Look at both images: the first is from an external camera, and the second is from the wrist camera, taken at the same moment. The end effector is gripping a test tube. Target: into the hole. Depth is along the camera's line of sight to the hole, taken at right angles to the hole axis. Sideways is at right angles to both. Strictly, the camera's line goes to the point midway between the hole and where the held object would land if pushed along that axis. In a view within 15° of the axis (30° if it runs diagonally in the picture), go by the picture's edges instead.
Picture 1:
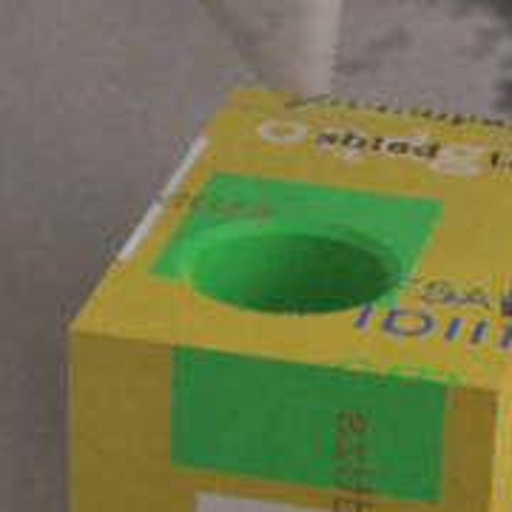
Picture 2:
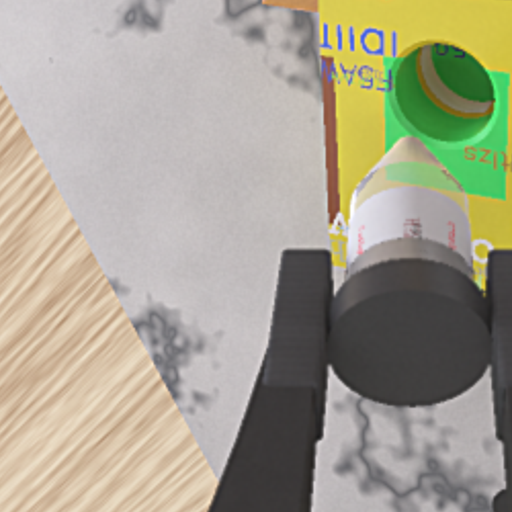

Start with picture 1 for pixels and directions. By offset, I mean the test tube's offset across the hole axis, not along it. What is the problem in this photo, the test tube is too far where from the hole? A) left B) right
B
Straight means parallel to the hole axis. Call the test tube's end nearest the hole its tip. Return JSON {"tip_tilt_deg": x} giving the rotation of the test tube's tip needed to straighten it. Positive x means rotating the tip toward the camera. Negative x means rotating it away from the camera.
{"tip_tilt_deg": -14}
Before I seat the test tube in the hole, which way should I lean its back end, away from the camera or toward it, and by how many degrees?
Toward the camera, by 14 degrees.
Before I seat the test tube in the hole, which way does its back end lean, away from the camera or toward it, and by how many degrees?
Away from the camera, by 14 degrees.
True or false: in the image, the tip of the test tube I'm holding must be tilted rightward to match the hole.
False
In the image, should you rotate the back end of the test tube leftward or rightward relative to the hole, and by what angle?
Rightward, 18°
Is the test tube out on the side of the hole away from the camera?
Yes
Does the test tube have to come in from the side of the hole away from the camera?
Yes
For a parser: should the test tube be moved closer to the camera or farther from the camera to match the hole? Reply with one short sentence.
It should be moved closer to the camera.
